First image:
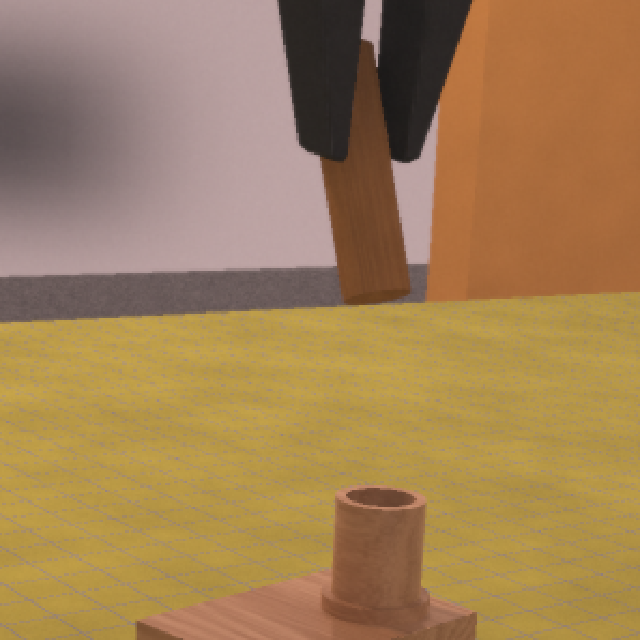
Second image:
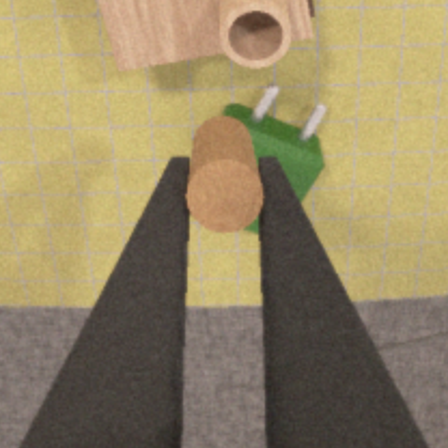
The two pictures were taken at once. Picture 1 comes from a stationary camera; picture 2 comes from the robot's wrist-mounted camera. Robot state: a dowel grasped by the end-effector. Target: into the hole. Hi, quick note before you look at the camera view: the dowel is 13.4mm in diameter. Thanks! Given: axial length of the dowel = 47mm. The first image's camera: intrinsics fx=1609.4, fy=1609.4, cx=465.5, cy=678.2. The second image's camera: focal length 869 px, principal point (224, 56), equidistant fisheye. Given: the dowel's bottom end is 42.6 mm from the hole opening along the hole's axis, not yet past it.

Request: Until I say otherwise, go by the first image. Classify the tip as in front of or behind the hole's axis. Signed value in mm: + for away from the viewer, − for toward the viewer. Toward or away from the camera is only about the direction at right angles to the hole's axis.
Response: -10.9

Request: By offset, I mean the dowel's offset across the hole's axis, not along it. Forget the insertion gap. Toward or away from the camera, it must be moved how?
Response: Away from the camera

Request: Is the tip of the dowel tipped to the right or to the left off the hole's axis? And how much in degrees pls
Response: 12° right

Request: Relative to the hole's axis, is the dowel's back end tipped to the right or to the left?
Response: left

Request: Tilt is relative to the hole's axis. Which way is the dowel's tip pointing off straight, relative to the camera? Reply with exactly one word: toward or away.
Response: toward

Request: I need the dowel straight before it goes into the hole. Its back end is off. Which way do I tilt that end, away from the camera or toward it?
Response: Toward the camera.

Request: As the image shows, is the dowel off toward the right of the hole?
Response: No
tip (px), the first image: (377, 297)
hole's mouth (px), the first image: (381, 497)
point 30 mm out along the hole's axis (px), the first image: (389, 353)
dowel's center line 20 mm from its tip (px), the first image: (360, 193)
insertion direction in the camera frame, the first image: [-0.08, 0.93, 0.36]
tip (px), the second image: (222, 144)
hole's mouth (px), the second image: (255, 36)
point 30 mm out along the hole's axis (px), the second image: (260, 91)
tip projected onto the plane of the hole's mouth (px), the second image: (222, 58)
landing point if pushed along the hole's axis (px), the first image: (365, 510)

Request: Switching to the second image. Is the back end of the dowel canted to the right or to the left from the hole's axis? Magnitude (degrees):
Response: 1° right

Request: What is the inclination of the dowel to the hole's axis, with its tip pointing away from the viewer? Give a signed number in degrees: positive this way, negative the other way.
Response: 22

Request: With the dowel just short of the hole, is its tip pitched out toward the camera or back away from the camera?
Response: Back away from the camera
